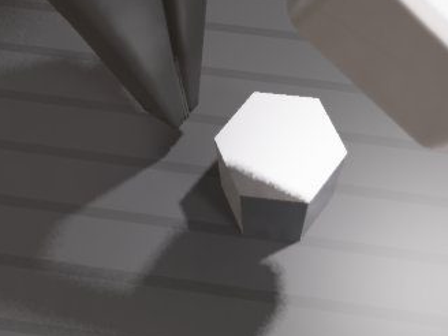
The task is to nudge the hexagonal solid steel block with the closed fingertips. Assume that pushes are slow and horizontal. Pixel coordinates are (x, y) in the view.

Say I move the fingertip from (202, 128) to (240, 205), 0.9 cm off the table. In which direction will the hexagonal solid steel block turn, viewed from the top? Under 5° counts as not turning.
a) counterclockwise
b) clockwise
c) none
a
